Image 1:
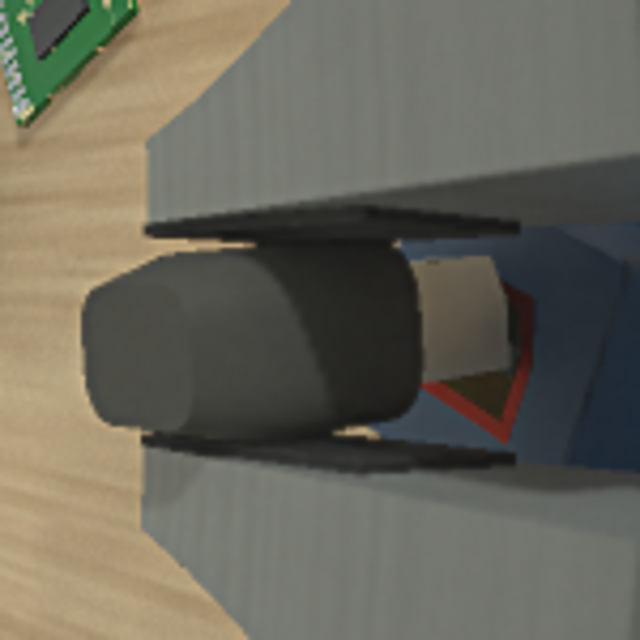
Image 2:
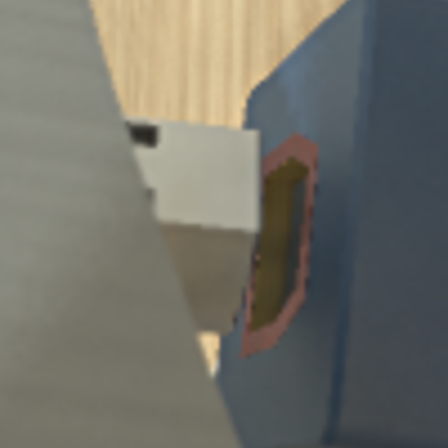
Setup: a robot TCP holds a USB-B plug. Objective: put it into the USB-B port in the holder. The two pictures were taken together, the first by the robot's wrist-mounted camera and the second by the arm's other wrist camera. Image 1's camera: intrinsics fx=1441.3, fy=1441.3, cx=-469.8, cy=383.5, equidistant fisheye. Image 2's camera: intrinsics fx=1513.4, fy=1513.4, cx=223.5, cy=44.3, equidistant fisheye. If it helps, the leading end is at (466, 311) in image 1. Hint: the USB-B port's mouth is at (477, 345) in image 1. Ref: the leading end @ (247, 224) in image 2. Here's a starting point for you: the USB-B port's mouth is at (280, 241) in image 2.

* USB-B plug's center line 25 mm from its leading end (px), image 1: (190, 349)
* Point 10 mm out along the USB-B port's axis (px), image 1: (382, 342)
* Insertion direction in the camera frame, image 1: [0.98, 0.00, 0.20]
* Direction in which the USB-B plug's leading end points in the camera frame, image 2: [0.99, 0.12, 0.12]
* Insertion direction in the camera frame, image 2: [0.96, 0.19, 0.21]
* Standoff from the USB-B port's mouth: 2.4 mm
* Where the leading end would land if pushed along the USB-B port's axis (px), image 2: (295, 232)
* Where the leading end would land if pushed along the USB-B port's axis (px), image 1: (487, 312)

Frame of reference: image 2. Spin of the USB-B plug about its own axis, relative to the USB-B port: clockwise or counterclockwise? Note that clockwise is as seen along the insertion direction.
Counterclockwise

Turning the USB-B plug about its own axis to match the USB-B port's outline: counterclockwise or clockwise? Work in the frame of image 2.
Clockwise

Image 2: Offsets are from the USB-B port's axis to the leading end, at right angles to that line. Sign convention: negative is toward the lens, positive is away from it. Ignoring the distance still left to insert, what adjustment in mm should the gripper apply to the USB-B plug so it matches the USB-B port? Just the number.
2.4

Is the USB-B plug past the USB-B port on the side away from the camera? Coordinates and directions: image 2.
No

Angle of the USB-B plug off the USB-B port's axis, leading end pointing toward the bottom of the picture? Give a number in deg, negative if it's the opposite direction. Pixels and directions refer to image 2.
-3

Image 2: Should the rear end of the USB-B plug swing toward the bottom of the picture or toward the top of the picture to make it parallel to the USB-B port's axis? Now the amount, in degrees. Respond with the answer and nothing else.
Up, 3°

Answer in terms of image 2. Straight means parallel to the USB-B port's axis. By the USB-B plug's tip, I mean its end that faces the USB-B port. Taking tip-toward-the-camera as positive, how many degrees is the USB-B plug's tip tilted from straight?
6 degrees

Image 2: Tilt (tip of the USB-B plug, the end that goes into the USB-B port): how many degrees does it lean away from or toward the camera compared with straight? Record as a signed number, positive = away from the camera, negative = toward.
-6°

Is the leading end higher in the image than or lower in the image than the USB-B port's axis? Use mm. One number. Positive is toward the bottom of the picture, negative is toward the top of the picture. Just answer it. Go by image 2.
-0.5
